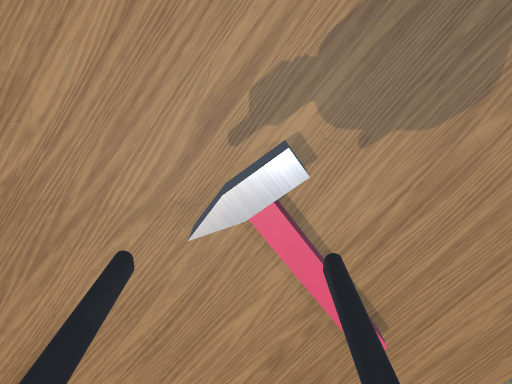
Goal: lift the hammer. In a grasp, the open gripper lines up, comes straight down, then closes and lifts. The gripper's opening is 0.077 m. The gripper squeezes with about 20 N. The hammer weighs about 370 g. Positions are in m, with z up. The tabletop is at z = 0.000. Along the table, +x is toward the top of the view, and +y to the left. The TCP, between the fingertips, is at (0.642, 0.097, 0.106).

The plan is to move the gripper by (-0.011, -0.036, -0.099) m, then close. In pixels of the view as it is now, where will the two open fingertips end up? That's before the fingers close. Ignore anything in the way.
(236, 196) and (344, 197)

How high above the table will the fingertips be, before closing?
0.007 m

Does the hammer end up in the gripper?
No.
